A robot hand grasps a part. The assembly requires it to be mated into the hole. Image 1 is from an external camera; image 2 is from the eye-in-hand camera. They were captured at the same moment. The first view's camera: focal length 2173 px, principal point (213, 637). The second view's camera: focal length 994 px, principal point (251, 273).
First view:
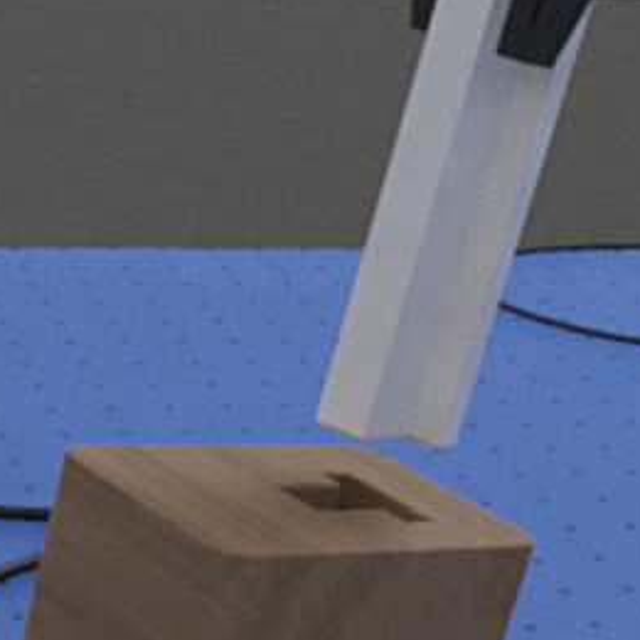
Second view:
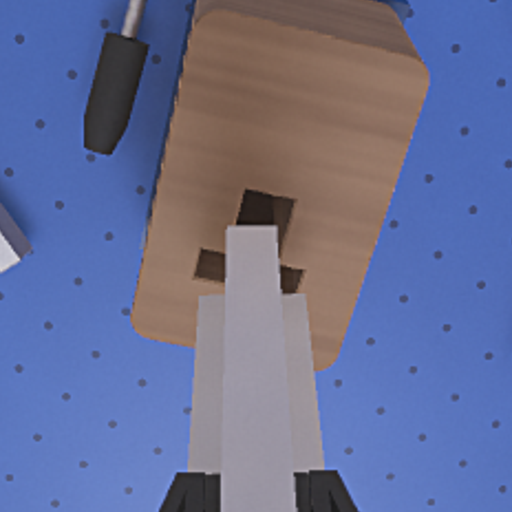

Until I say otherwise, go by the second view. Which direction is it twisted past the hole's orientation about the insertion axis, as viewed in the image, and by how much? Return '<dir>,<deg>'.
counterclockwise,14
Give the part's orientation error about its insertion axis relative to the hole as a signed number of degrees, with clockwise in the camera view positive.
-14°
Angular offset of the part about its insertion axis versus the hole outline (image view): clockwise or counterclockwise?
counterclockwise
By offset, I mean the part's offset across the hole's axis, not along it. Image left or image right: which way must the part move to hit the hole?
Image right
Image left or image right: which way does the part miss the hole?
Image left
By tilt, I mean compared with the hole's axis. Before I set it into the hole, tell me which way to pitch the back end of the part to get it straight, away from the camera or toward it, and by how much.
Toward the camera by 2°
